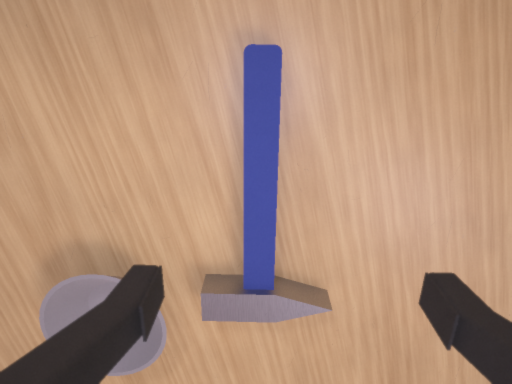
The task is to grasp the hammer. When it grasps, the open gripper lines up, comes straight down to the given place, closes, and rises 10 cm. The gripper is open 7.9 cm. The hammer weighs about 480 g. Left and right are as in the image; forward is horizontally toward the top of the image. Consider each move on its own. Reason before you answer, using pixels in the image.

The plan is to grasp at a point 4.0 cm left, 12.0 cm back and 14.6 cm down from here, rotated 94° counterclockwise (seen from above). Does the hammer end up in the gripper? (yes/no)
Open fingertips: [219, 257] and [227, 338]
Their height above the table: 1.7 cm
Way in: clear.
The fingers overlap it by 1.0 cm from their tips.
Width at the pads: 2.6 cm
Once gripped, the pads press on it head-on.
Weight: about 480 g
Center of mass: [254, 286], 2.7 cm horizontally from the middle of where it's gripped
The pads can hold that.
Answer: yes

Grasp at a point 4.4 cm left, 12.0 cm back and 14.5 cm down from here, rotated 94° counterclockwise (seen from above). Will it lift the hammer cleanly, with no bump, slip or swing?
Open fingertips: [214, 258] and [223, 339]
Their height above the table: 1.7 cm
Way in: clear.
The fingers overlap it by 0.9 cm from their tips.
Width at the pads: 2.6 cm
Once gripped, the pads press on it head-on.
Weight: about 480 g
Center of mass: [254, 286], 3.1 cm horizontally from the middle of where it's gripped
The pads can hold that.
Answer: Yes

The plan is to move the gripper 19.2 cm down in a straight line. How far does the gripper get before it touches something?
Path of the gripper's tip: [291, 284] to [275, 140]
Height above the table: 16.3 cm to -3.0 cm
After 16.4 cm, a finger hits the table at [332, 143].
Answer: About 16.4 cm

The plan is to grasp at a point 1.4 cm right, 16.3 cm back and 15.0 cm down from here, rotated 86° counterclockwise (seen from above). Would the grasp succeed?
Open fingertips: [284, 374] and [295, 302]
Their height above the table: 1.3 cm
Way in: a finger hits the hammer at [289, 312].
Answer: No.

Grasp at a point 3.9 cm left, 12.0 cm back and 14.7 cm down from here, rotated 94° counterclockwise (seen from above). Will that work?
Open fingertips: [220, 257] and [228, 338]
Their height above the table: 1.6 cm
Way in: clear.
The fingers overlap it by 1.0 cm from their tips.
Width at the pads: 2.6 cm
Once gripped, the pads press on it head-on.
Weight: about 480 g
Center of mass: [254, 286], 2.6 cm horizontally from the middle of where it's gripped
The pads can hold that.
Answer: Yes.
